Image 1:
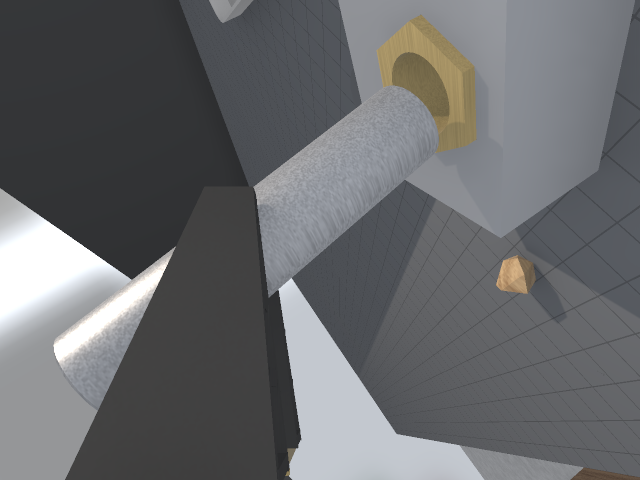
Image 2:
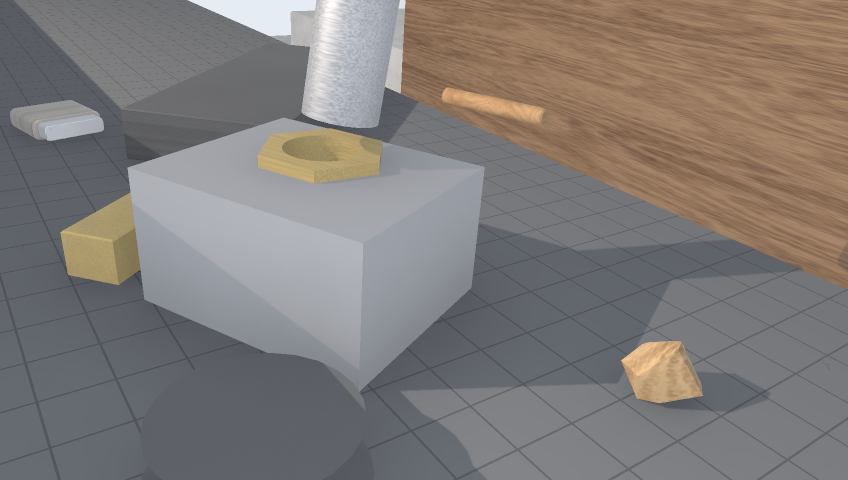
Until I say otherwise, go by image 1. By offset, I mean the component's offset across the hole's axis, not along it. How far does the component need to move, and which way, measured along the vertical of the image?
5.2 mm toward the top

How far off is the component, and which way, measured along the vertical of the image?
5.2 mm toward the bottom

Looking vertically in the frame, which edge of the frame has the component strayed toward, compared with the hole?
The bottom edge

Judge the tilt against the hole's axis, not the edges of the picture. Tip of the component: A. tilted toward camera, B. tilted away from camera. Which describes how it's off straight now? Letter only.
B

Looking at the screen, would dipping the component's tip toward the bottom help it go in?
Yes

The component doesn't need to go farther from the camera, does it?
Yes, it does.
